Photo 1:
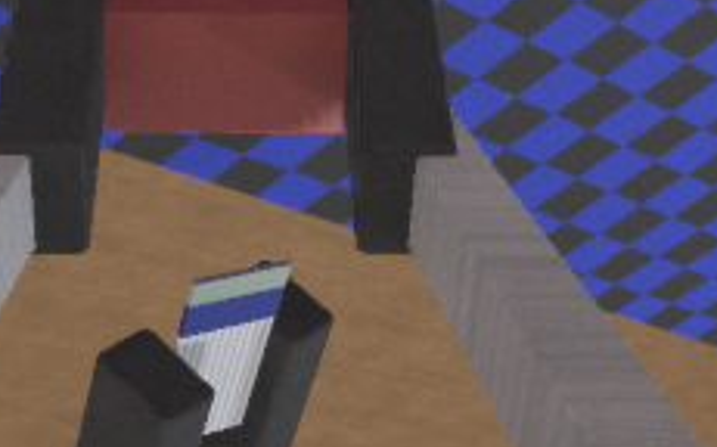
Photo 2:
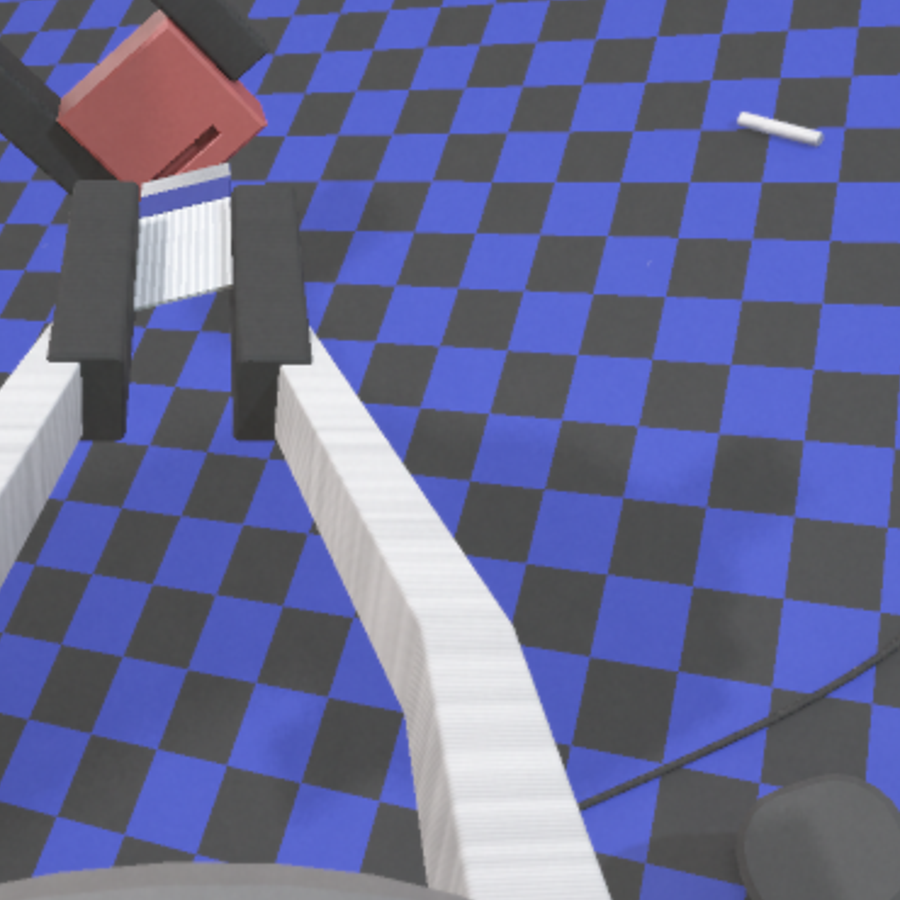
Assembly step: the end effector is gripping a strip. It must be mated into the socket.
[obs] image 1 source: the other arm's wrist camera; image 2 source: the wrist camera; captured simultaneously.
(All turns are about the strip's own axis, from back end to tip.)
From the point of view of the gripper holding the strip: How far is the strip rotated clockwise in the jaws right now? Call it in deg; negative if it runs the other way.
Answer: -18
